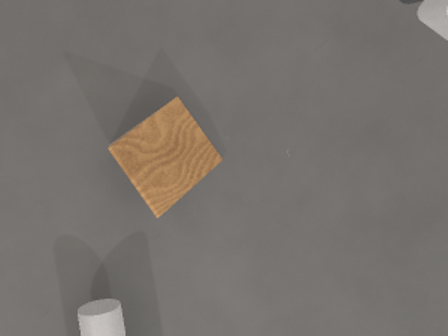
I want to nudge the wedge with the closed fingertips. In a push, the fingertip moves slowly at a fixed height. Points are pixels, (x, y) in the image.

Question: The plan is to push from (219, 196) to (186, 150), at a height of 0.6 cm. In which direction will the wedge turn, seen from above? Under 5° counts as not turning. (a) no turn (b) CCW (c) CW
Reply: b

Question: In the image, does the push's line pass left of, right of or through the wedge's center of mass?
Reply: Right of it

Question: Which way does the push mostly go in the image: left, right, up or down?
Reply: up
